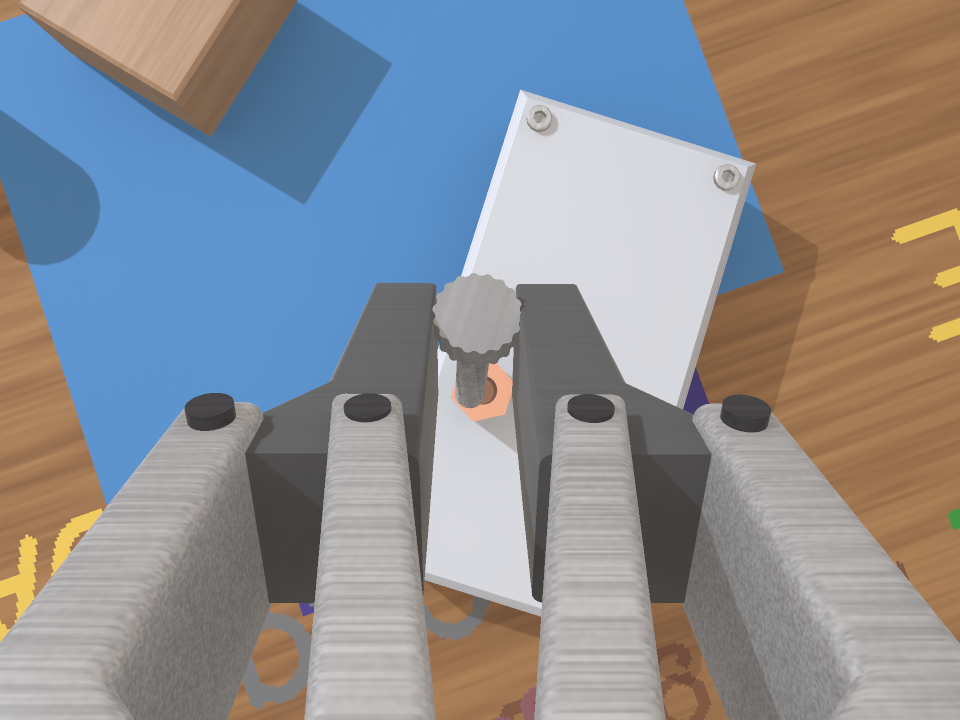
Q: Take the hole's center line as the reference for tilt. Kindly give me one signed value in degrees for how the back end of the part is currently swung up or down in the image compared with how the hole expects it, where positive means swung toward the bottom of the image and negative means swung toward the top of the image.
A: -21°
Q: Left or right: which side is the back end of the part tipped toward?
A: Right
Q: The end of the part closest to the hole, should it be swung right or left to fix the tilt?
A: It should be swung right.
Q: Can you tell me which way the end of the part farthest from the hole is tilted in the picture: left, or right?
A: Right
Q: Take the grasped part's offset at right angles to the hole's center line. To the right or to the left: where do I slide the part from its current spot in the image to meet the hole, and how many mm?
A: To the right, 2 mm
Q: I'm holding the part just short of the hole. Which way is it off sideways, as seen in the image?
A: Left.
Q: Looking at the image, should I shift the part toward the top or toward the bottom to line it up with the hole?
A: Shift it toward the top of the image.
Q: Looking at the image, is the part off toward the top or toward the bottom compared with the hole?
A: It's off toward the bottom of the image.
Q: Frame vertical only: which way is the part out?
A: Toward the bottom
